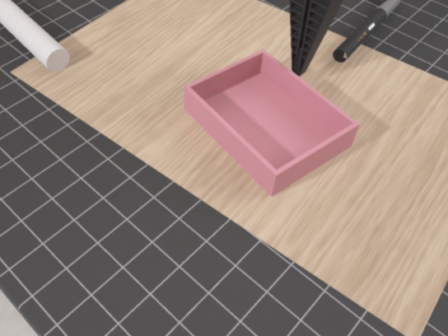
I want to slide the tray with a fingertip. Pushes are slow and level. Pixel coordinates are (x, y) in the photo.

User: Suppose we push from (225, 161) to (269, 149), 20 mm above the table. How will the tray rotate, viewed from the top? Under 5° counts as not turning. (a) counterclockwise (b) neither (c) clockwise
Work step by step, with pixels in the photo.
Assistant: In the photo, it goes mostly right.
The center of mass is at (266, 120). Projected to the push's height, it's at (267, 112).
The push's line passes below the center of mass.
Pushing right, below the center of mass, turns it counterclockwise.
Answer: a
